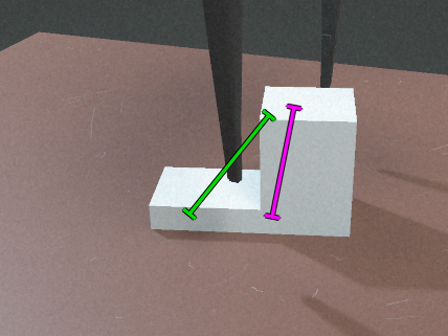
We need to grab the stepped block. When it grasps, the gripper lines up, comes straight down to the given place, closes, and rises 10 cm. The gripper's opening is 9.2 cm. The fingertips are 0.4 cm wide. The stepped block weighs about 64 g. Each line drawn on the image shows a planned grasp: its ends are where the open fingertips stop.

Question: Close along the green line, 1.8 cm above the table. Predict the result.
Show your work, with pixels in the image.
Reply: Open fingertips: [189, 213] and [268, 115]
Way in: clear.
Between the pads: nothing. They close 0.7 cm short of it.
Answer: The fingers miss it, and close on air.
